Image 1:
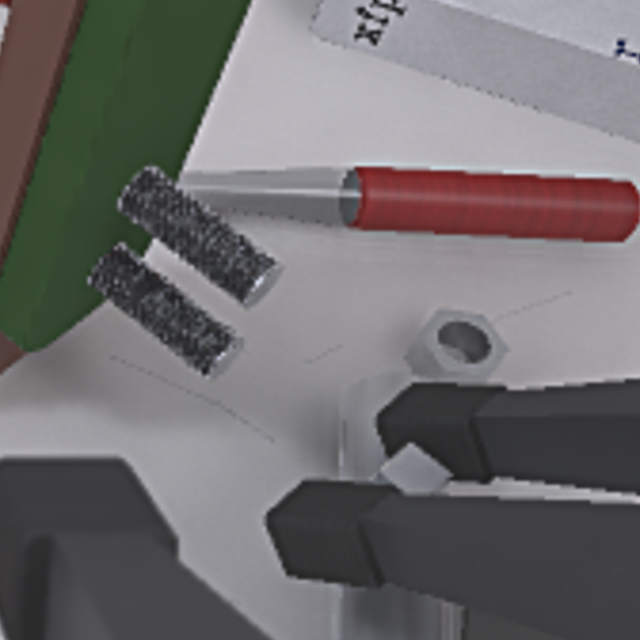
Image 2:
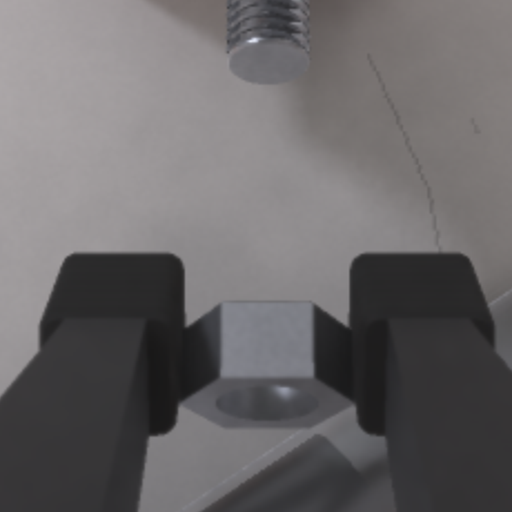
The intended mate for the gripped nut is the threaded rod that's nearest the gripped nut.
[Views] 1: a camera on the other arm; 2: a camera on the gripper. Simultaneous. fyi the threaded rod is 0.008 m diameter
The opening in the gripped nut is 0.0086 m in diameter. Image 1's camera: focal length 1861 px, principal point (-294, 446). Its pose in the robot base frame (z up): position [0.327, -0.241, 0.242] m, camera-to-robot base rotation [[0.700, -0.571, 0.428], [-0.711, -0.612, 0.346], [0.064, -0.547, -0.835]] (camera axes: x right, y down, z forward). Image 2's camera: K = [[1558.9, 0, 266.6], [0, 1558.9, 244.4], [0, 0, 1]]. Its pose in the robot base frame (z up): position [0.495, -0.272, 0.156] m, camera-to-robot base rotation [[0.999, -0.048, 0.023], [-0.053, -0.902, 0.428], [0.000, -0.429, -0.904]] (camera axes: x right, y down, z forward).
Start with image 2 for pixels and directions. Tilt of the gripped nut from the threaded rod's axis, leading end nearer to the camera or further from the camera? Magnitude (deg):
0.0°
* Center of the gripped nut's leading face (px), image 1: (376, 481)
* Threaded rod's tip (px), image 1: (227, 361)
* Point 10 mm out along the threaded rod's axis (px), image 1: (282, 405)
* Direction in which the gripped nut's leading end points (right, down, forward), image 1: [-0.67, -0.64, 0.37]
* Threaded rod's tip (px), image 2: (268, 64)
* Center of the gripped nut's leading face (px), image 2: (267, 328)
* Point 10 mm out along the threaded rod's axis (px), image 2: (268, 159)
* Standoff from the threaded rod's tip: 26 mm
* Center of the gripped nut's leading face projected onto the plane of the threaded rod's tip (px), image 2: (267, 64)
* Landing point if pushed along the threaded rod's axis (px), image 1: (226, 361)
